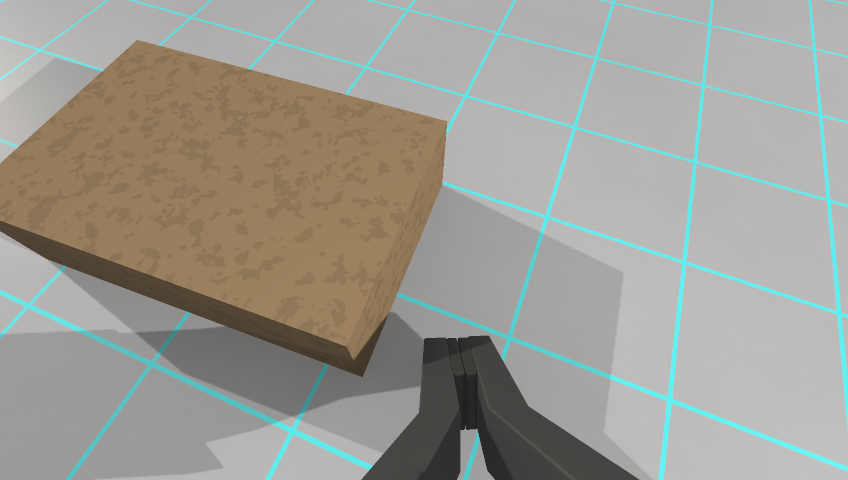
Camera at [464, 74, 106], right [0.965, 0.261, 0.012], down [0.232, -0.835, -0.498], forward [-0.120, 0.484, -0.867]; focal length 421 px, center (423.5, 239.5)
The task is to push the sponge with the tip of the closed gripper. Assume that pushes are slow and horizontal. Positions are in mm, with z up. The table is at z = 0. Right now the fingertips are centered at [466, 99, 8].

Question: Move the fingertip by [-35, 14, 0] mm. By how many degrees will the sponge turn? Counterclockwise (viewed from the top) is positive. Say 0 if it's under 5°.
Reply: 0
